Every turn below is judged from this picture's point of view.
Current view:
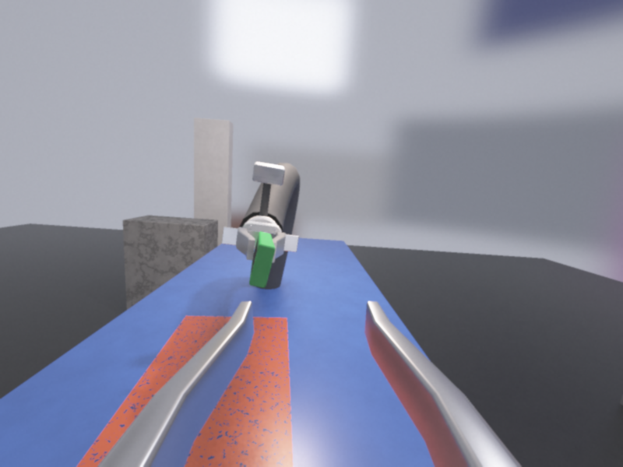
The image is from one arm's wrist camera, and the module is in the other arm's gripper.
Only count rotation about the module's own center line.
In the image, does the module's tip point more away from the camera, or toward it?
toward
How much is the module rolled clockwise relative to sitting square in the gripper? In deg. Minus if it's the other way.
7.2
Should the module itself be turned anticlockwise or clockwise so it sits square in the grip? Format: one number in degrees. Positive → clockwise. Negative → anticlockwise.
-7.2
